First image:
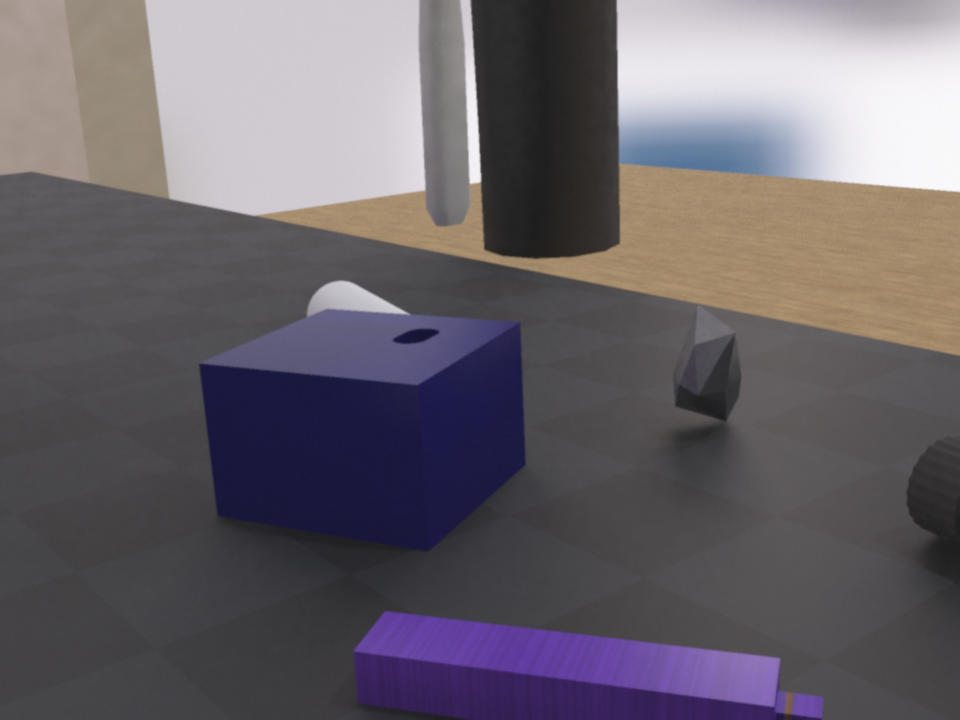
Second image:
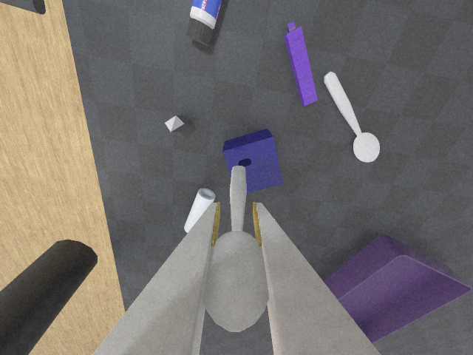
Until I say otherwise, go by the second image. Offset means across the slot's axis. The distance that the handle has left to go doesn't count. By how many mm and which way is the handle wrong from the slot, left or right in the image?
6.1 mm left

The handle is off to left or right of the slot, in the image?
Left

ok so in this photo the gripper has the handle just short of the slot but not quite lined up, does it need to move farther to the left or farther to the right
farther to the right

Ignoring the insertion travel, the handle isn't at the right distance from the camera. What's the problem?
It's too close to the camera.

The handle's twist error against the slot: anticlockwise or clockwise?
The twist error is clockwise.
